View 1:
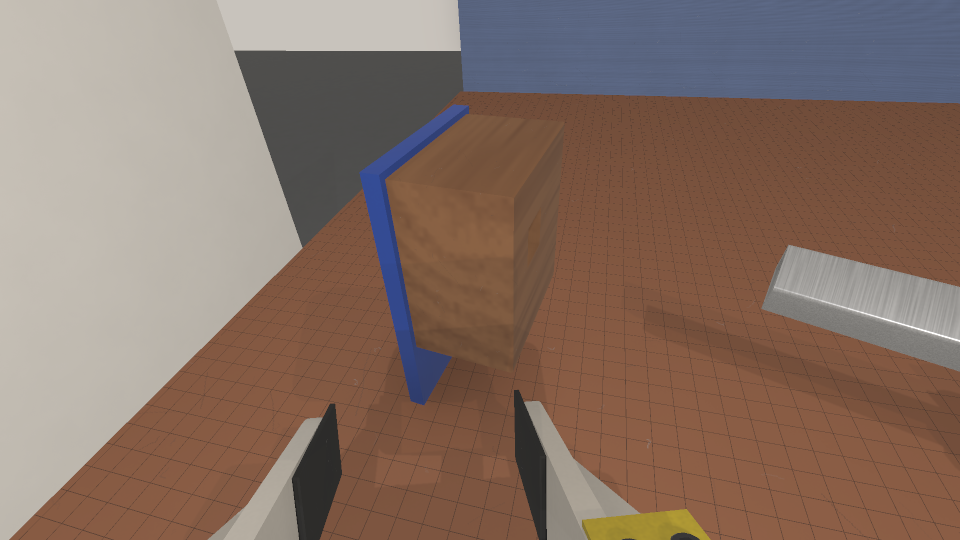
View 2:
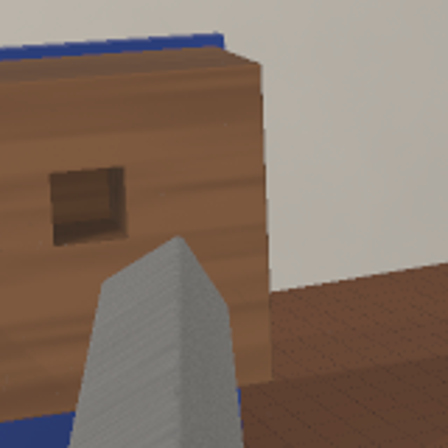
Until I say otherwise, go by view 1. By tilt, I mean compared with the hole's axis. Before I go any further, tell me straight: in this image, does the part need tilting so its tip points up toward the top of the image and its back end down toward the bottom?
No
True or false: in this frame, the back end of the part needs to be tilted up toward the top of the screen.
True
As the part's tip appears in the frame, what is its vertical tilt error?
Tip tilted up
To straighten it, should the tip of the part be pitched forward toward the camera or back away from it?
The tip should be pitched forward toward the camera.
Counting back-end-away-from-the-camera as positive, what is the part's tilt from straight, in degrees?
-11 degrees
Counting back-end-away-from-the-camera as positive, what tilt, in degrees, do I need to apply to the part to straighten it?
11 degrees
